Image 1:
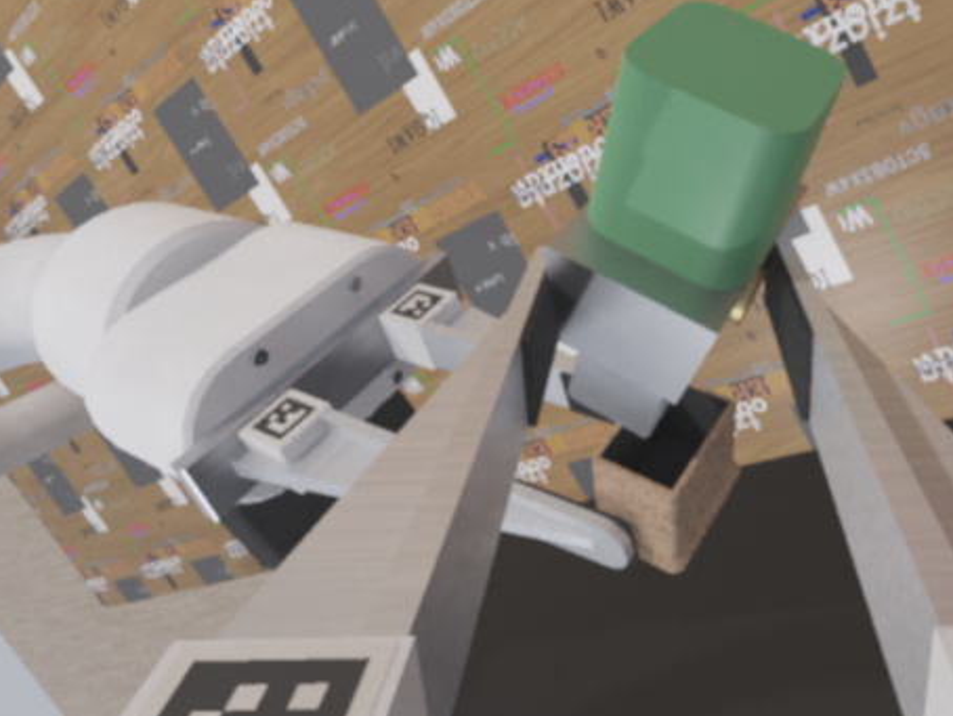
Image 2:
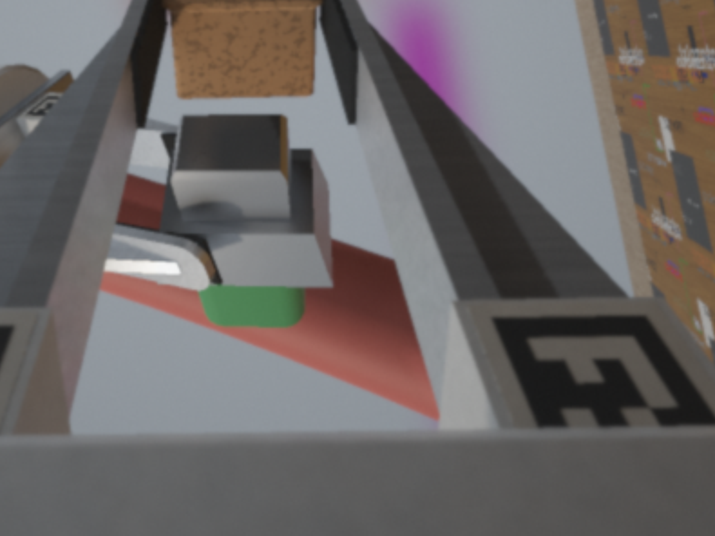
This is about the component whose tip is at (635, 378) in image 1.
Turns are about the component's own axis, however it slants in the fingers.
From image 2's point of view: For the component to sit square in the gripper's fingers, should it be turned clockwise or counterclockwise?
Clockwise
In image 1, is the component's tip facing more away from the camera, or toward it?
Away
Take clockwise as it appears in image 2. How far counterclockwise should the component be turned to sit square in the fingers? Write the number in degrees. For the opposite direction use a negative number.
-26
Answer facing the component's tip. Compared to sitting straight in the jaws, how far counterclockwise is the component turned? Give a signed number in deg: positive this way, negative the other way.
26
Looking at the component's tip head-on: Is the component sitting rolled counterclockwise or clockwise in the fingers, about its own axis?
Counterclockwise
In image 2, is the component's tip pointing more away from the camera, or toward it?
Toward
